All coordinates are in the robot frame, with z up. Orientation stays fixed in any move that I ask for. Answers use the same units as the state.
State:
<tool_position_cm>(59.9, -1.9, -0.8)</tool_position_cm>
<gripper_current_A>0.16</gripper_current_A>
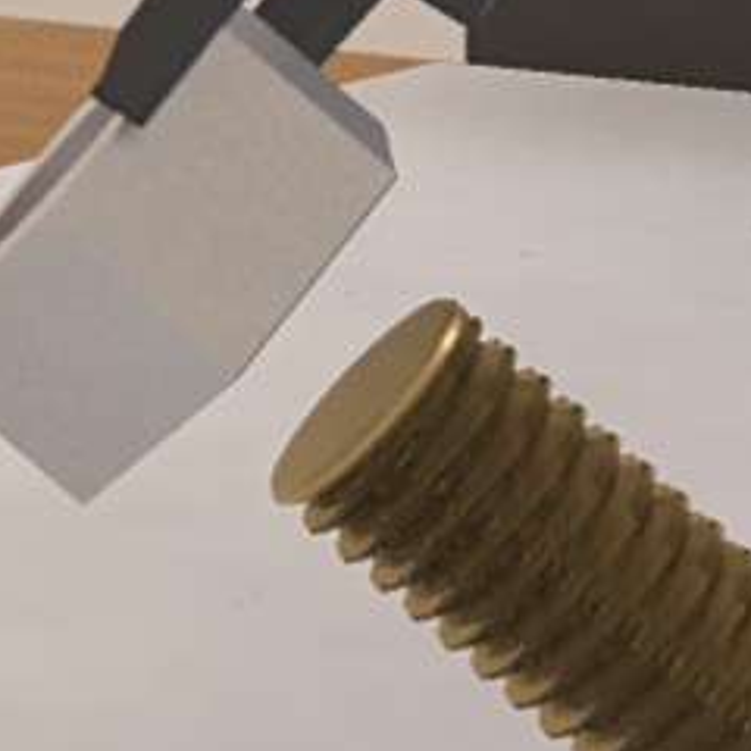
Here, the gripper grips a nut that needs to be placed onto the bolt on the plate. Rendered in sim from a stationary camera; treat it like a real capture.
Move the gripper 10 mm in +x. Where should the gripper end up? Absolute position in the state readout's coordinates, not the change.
(60.9, -1.9, -0.8)
